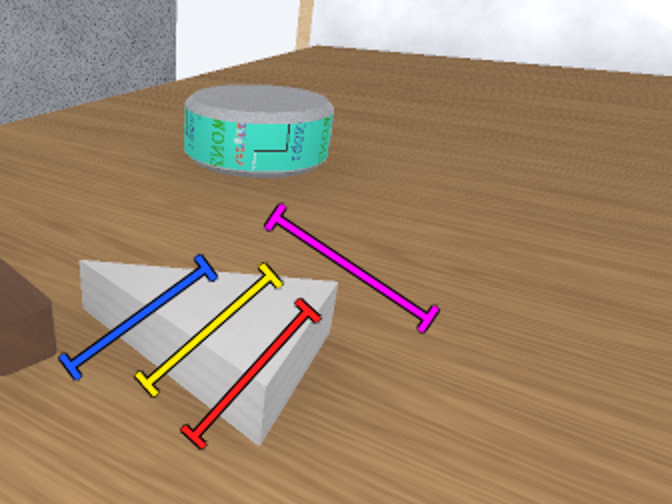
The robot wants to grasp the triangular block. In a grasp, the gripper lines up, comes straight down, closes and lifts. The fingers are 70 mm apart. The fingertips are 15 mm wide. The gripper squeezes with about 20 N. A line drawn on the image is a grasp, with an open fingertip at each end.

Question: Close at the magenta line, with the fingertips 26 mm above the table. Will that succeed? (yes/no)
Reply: no
